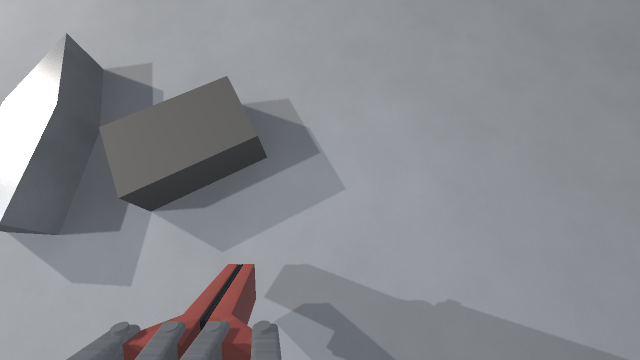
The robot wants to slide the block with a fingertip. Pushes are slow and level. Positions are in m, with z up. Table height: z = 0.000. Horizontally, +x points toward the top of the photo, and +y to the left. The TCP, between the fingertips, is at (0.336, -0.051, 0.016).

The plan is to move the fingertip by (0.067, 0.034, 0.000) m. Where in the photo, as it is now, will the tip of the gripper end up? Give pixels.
(195, 157)

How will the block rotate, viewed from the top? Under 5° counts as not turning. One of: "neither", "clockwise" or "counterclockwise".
neither
